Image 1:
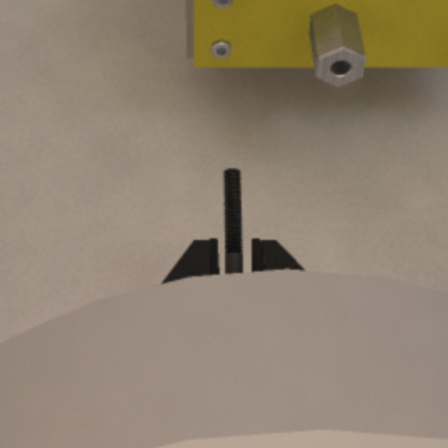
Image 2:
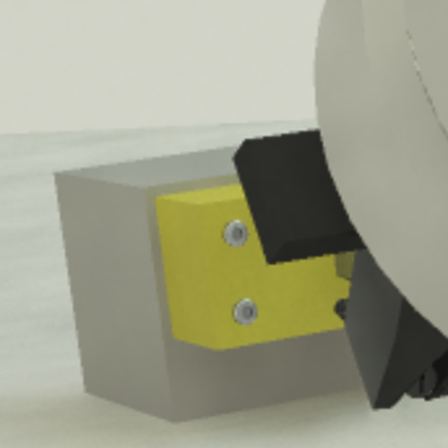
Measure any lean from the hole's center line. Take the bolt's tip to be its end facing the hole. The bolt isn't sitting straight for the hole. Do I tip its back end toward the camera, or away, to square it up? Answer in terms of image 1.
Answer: Toward
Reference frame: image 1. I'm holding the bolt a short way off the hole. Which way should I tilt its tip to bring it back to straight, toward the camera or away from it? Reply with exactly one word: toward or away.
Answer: away
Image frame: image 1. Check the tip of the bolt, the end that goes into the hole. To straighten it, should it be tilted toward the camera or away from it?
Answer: Away from it
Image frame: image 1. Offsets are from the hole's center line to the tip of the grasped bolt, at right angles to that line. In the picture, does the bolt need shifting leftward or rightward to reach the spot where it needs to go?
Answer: It needs shifting rightward.
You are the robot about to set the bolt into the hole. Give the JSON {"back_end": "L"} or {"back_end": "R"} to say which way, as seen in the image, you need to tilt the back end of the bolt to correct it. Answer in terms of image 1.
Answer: {"back_end": "R"}
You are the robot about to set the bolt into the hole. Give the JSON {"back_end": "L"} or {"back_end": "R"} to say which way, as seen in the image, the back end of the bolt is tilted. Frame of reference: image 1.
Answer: {"back_end": "L"}
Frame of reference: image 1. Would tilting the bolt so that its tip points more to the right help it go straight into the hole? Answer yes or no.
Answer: no
